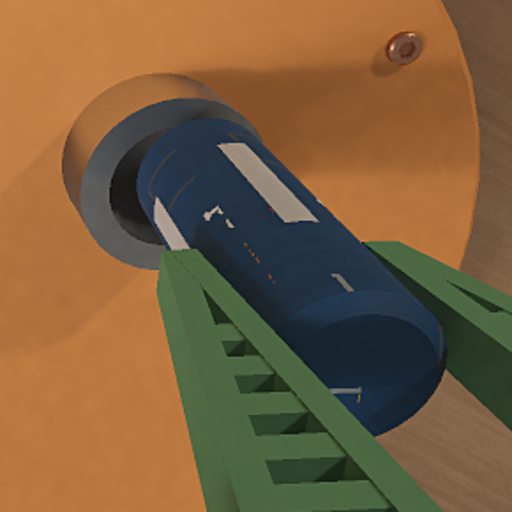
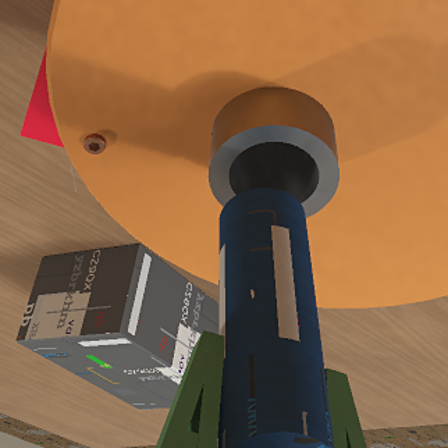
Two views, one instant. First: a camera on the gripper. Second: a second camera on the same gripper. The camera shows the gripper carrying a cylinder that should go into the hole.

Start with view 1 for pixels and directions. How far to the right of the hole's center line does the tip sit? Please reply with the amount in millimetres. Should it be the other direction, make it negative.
0.6
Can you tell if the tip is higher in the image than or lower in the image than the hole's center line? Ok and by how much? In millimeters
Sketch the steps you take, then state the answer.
Tip at x=198, y=173, hole at x=174, y=187
Gap along the axis ≈ 5.8 mm
Pushed straight in, it lands at x=183, y=157
Its miss has a component of 30.2 px toward the top of the picture
Scale that way ≈ 6.86 px/mm
Offset = 30.2 / 6.86 = 4.4 mm
Answer: Higher, 4.4 mm
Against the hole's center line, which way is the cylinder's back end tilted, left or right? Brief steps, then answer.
Tip at x=198, y=173
30 mm back along its center line: x=284, y=286
If it were straight, that would be at x=299, y=282
The difference has a component of 13.0 px left
At about 9.71 px/mm, that's 13.0 / 9.71 = 1.3 mm
Its back end leans asin(1.3 / 30) = 2° that way, so its tip points right
Answer: Left
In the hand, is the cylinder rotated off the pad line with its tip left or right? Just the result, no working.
Right
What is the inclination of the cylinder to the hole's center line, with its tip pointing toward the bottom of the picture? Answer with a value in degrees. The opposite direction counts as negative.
-1
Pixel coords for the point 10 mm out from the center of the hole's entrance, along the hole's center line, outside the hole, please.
x=199, y=217
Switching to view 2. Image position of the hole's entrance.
x=274, y=176
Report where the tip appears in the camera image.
x=262, y=214
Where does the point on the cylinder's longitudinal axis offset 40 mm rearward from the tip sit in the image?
x=274, y=430
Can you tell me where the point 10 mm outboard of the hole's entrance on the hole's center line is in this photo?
x=274, y=216
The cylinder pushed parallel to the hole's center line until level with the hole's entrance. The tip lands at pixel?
x=262, y=191
